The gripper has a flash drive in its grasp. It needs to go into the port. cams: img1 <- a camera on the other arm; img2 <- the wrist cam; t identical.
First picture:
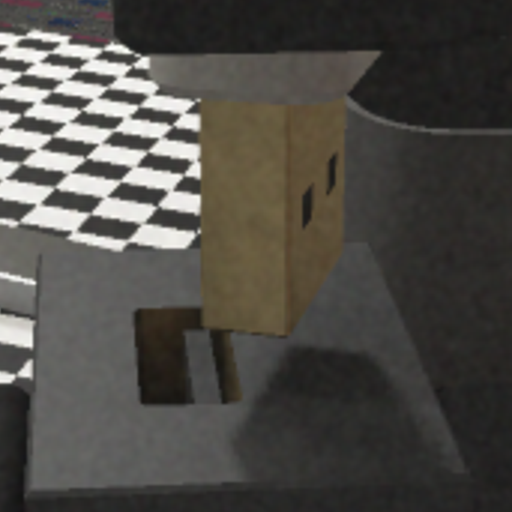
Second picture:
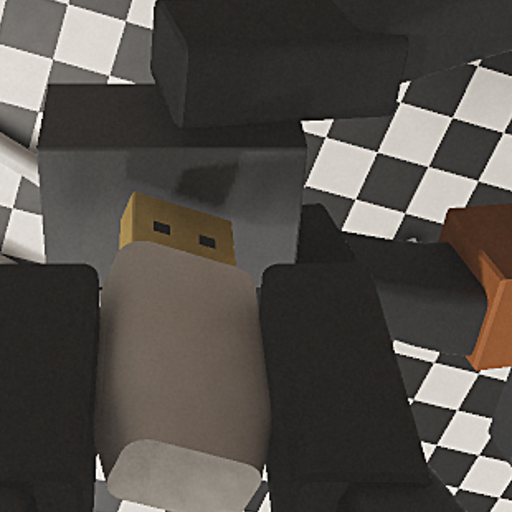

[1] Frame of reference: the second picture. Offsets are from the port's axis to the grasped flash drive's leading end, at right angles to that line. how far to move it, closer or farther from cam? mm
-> farther, 4.7 mm
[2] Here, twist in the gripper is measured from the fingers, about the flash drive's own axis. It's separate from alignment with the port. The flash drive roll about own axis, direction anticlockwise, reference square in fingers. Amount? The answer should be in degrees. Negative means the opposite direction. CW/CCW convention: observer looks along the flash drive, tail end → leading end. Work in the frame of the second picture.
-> -20
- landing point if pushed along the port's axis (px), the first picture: (274, 349)
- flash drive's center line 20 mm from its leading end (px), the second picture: (179, 338)
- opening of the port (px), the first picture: (184, 352)
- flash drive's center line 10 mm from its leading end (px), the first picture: (276, 102)
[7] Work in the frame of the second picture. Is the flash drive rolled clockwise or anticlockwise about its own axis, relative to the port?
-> clockwise
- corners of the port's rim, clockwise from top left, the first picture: (132, 308), (224, 305), (244, 402), (140, 406)
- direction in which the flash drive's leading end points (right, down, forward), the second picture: [0.01, -0.59, 0.81]
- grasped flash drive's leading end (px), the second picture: (176, 220)
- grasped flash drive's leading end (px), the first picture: (275, 291)
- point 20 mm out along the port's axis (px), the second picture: (178, 351)
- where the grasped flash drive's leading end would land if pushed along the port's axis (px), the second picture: (175, 204)
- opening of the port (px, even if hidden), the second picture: (175, 236)
